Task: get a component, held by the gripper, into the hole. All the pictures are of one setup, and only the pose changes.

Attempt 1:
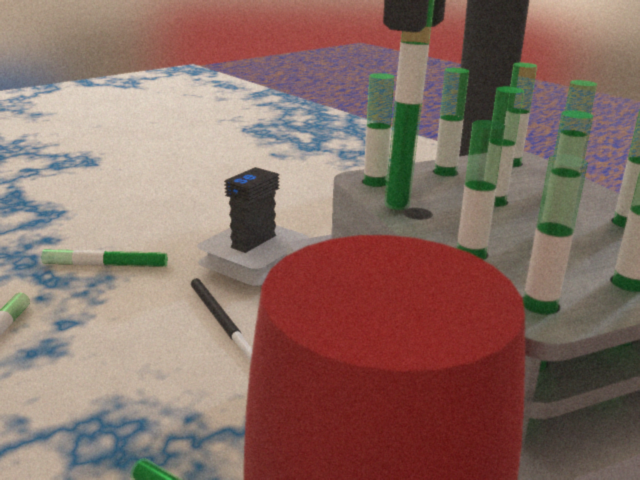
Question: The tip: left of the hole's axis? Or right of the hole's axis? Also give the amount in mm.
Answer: 7.7 mm left
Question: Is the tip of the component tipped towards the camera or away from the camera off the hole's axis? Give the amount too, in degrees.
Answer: 4 degrees towards
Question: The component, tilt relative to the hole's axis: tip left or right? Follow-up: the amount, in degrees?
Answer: 2 degrees left
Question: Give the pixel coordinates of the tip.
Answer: [396, 206]
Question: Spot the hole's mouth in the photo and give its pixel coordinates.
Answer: [417, 213]

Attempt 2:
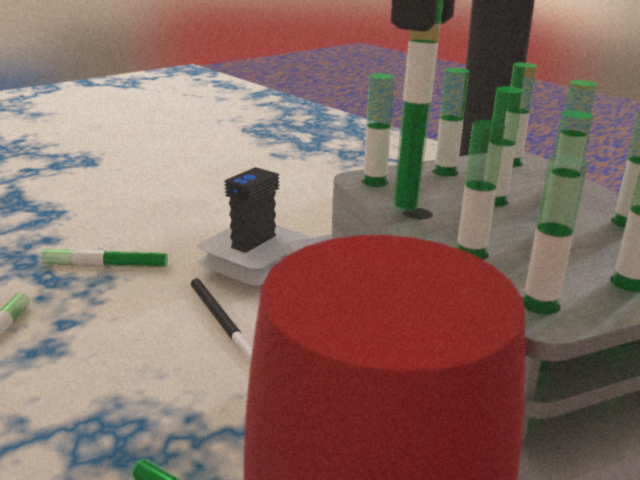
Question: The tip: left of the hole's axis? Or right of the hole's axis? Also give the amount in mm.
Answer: 4.6 mm left
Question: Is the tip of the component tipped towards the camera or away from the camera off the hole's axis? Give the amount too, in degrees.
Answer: 3 degrees towards
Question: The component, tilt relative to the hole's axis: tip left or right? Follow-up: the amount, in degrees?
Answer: 1 degree left
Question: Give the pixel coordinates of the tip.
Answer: [405, 207]
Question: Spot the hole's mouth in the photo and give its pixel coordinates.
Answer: [417, 213]

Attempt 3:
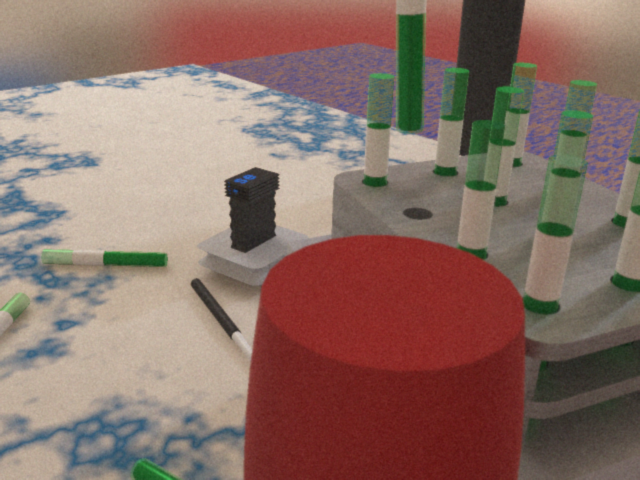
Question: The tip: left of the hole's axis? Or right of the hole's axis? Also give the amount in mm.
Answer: 5.3 mm left
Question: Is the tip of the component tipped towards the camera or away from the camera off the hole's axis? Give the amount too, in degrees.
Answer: 1 degree towards
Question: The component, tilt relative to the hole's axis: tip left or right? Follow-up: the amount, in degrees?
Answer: 4 degrees right
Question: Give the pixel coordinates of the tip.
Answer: [409, 130]
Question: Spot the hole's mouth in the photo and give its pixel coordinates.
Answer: [417, 213]

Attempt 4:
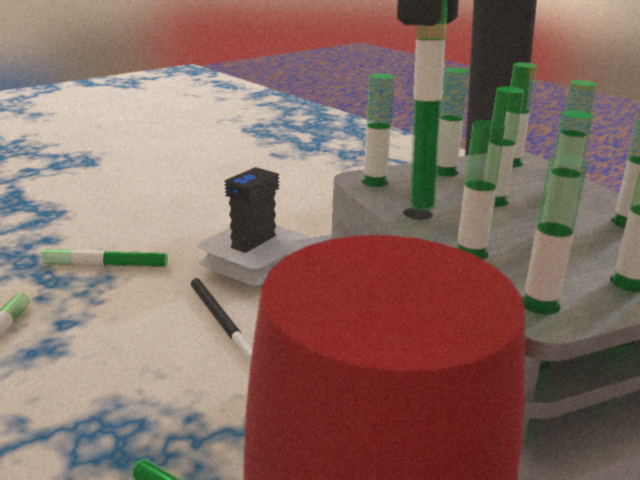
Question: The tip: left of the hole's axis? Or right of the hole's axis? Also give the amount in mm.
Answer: 1.5 mm right
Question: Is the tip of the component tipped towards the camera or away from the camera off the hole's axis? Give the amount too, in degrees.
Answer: 5 degrees towards
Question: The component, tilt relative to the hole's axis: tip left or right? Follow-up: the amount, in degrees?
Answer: 3 degrees right
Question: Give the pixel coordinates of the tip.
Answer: [422, 207]
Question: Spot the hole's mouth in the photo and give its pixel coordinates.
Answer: [417, 213]

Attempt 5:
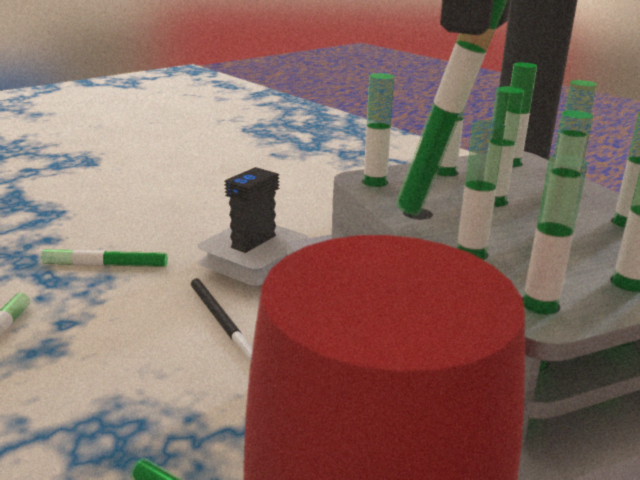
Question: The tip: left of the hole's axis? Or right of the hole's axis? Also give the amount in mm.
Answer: 3.4 mm left
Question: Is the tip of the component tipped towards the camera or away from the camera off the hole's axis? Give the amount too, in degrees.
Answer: 5 degrees away
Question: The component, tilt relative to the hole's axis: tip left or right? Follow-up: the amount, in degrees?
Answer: 14 degrees left
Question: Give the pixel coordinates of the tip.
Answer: [408, 207]
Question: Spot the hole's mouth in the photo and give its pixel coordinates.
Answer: [417, 213]

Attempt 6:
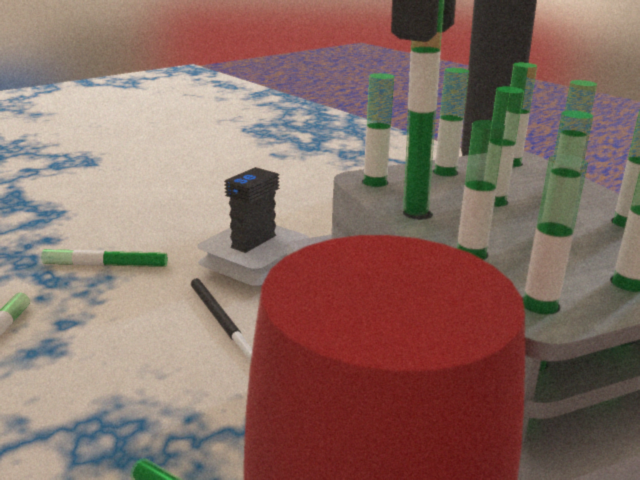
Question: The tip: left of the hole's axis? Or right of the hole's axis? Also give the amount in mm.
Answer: 0.8 mm left
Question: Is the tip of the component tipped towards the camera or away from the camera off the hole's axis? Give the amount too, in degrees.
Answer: 4 degrees away
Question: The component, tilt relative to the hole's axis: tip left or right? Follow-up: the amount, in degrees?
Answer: 2 degrees right
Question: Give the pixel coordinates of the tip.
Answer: [416, 210]
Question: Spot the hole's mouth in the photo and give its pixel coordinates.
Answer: [417, 213]

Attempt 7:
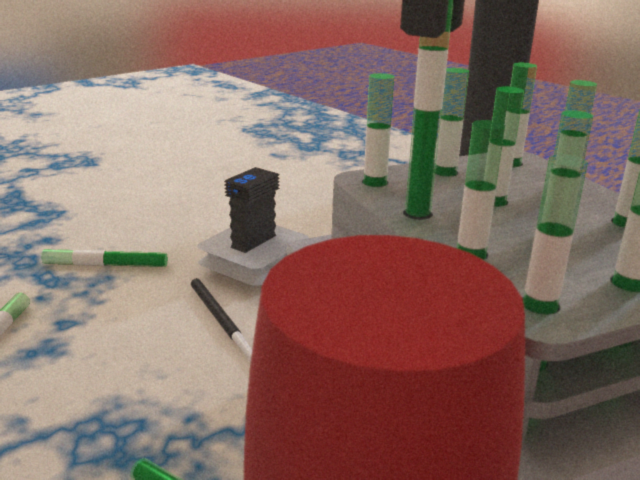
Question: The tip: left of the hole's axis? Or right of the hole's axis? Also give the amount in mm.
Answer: 0.0 mm
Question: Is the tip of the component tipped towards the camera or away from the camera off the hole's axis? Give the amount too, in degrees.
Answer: 0 degrees
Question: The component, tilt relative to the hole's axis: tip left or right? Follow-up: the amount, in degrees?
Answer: 0 degrees
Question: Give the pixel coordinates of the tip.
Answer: [417, 212]
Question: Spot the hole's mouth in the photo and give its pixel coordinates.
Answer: [417, 213]
